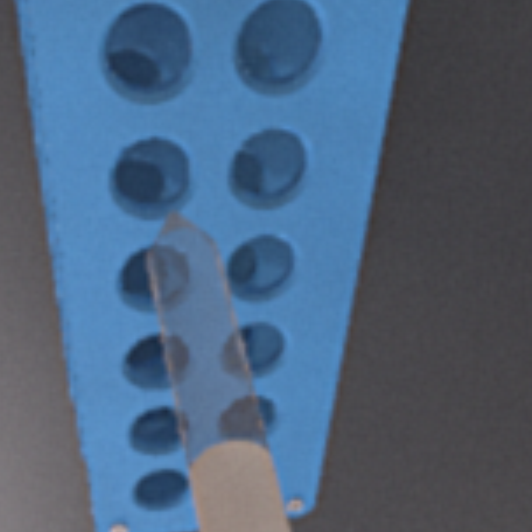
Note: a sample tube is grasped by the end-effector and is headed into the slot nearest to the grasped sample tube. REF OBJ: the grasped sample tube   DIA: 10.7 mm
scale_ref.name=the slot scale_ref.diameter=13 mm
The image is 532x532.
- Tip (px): [174, 219]
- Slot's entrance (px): [153, 179]
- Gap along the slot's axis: 14.9 mm
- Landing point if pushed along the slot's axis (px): [157, 160]
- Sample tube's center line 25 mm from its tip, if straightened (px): [207, 332]

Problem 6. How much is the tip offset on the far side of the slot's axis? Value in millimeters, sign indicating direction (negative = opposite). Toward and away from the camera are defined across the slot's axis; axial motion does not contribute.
-2.9

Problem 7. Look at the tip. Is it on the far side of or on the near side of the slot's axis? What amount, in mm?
2.9 mm to the near side

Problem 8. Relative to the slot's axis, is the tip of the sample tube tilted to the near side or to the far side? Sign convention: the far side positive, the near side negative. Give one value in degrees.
+1

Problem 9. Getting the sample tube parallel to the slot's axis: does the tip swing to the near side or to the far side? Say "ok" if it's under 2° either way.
ok

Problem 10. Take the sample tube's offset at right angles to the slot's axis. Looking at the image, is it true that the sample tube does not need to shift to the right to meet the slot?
Yes

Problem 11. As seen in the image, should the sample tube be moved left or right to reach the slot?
Left
